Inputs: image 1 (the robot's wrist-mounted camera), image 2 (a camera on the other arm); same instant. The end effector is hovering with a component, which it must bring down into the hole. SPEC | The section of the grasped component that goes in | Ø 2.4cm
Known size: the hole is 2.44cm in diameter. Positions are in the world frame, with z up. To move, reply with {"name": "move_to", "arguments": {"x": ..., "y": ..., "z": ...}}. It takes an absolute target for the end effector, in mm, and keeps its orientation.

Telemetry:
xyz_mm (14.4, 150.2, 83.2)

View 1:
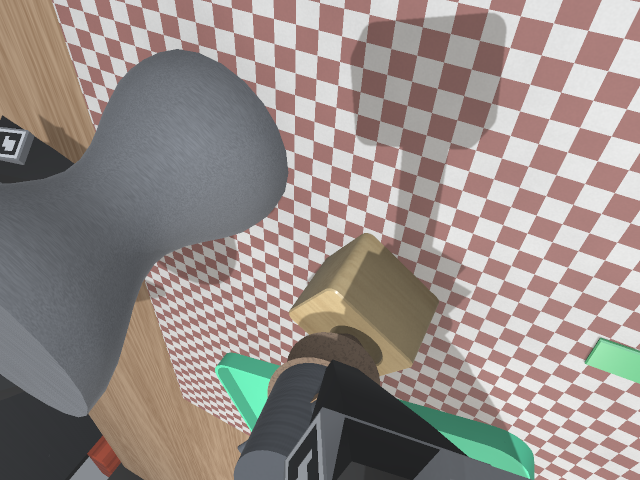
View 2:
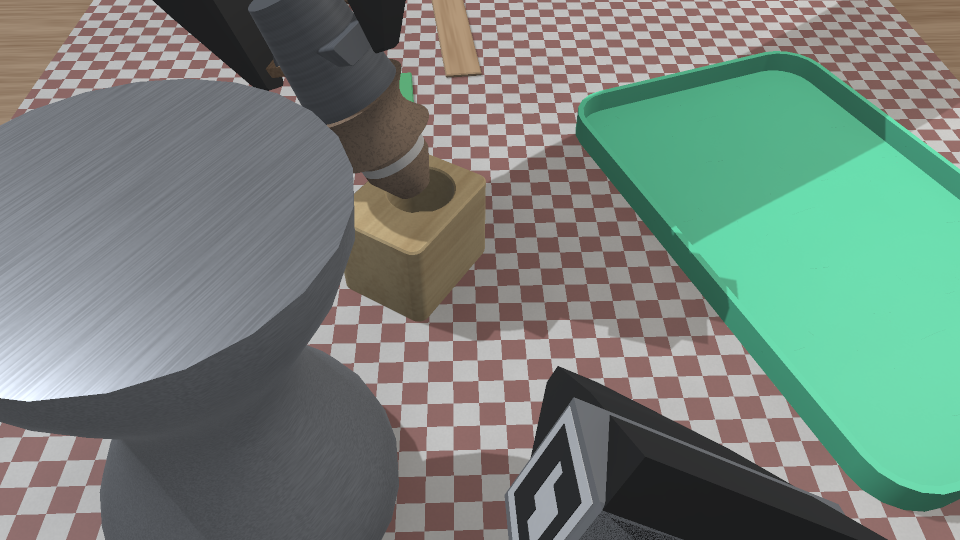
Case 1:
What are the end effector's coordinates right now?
(14.4, 150.2, 83.2)
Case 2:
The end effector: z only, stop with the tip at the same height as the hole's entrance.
{"name": "move_to", "arguments": {"x": 14.4, "y": 150.2, "z": 80.2}}
